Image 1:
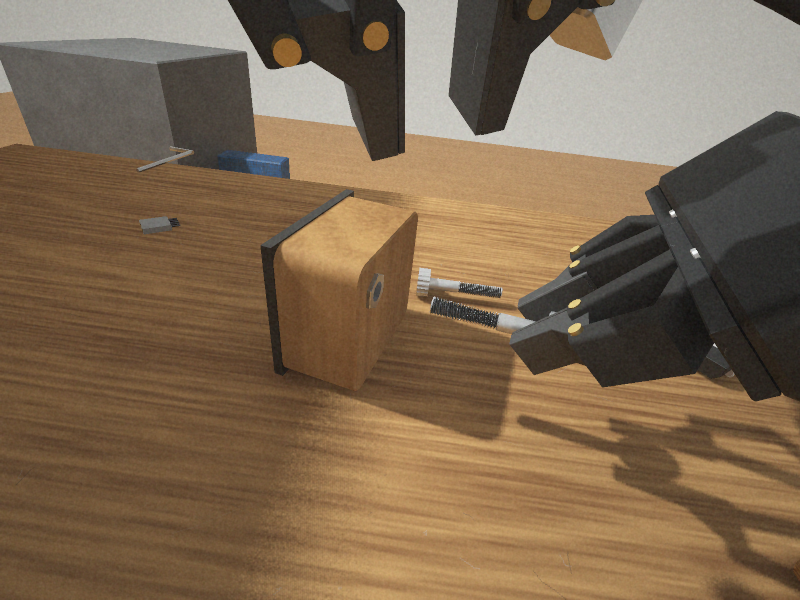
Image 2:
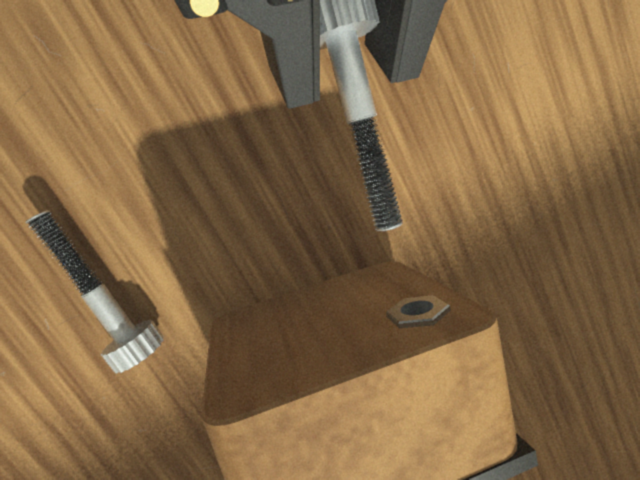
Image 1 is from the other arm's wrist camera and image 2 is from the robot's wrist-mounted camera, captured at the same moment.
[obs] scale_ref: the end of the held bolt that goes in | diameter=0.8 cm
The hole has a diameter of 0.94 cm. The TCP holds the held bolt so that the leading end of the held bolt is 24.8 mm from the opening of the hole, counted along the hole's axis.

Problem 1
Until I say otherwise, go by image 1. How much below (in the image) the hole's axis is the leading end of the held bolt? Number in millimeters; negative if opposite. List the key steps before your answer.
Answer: Tip at (431, 304), hole at (377, 291)
Gap along the axis ≈ 24.8 mm
Pushed straight in, it lands at (379, 290)
Its miss has a component of 1.9 px toward the top of the picture
Scale that way ≈ 2.23 px/mm
Offset = 1.9 / 2.23 = 0.9 mm
So: -0.9

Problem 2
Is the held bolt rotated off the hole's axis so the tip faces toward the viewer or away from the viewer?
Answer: Toward

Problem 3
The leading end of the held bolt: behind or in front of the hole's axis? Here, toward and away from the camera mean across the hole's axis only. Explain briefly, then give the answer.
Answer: Image 1: tip at (431, 304), hole at (377, 291)
Image 2: tip at (389, 226), hole at (416, 307)
Let g be the gap along the axis, d the offset away from image 1's camera, and s the offset downward in image 1
s ≈ -0.9 mm
In image 1 it looks 24.5 mm out along the axis: 0.96 g + 0.29 d = 24.5
In image 2 it looks -2.7 mm across the axis (right is positive): -0.97 d + 0.23 s = -2.7
Solving: g = 24.7 mm, d = 2.6 mm
So: Behind

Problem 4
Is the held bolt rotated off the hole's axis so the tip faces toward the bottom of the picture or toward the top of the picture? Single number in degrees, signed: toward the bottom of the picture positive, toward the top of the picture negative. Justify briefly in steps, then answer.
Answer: Tip at (431, 304)
30 mm back along its center line: (500, 322)
If it were straight, that would be at (499, 323)
The difference has a component of 1.8 px toward the top of the picture
At about 2.37 px/mm, that's 1.8 / 2.37 = 0.8 mm
Its back end leans asin(0.8 / 30) = 2° that way, so its tip points toward the bottom of the picture
So: 2
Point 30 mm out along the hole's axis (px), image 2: (395, 205)
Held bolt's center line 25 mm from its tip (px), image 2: (365, 134)
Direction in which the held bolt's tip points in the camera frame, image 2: [0.28, 0.93, 0.23]
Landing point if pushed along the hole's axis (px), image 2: (407, 309)

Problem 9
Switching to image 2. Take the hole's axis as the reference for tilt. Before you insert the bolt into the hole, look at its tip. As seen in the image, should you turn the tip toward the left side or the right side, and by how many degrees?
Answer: The left side, 2 degrees

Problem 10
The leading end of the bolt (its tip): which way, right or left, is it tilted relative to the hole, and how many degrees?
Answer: Right, 2°
